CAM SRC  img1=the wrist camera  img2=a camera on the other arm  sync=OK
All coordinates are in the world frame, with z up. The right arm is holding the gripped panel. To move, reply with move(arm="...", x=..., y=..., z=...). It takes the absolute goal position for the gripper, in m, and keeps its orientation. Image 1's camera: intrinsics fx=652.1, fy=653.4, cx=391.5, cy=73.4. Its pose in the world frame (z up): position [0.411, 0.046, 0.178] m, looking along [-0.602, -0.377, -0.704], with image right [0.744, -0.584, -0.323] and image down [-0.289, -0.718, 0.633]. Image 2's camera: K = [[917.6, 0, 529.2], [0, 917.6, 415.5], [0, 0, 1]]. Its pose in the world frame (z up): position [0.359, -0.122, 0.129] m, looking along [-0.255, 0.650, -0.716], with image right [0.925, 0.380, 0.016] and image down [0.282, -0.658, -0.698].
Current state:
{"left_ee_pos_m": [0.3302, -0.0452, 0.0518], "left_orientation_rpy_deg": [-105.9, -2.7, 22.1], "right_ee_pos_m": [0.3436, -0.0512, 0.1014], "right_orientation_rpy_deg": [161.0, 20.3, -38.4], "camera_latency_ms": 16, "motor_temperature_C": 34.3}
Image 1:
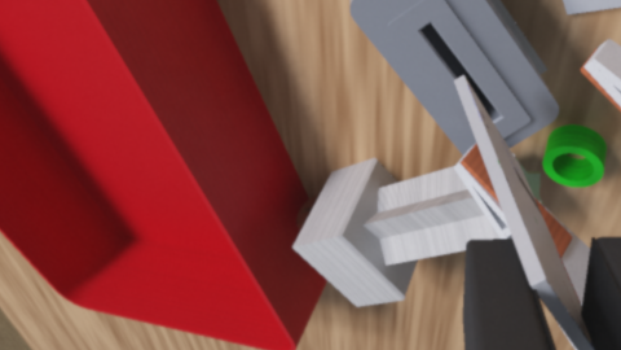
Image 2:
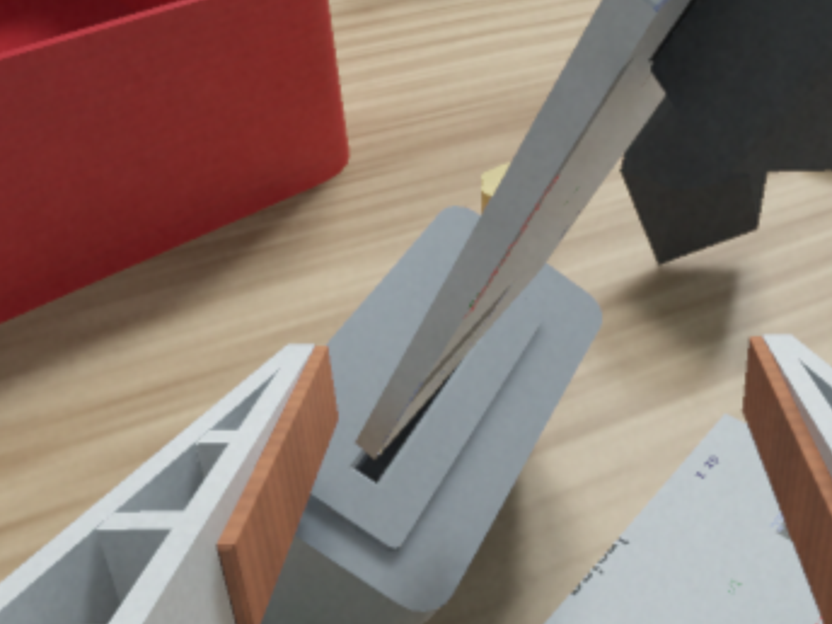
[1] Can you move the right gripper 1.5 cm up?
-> move(arm="right", x=0.3436, y=-0.0512, z=0.1164)
